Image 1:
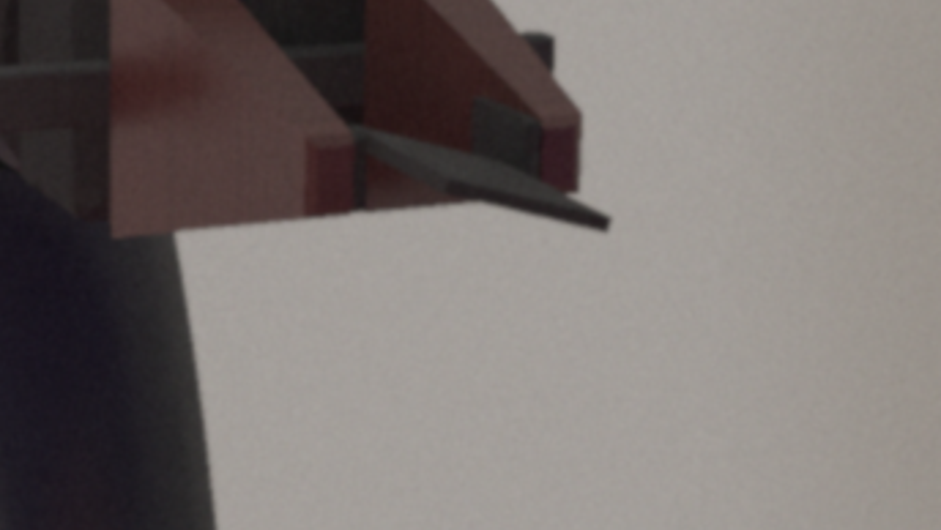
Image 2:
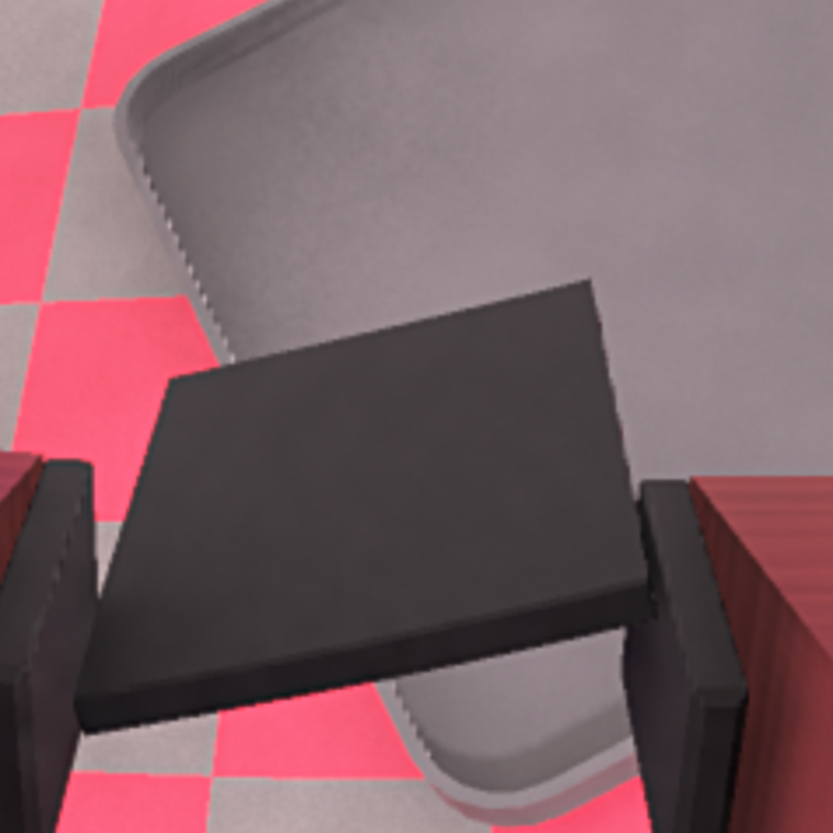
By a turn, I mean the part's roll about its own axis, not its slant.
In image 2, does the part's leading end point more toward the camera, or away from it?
Away

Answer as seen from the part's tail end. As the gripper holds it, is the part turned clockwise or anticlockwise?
Anticlockwise

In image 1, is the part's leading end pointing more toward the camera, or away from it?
Toward

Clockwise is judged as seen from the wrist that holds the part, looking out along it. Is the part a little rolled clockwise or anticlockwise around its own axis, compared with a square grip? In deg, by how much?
Anticlockwise, 17 deg
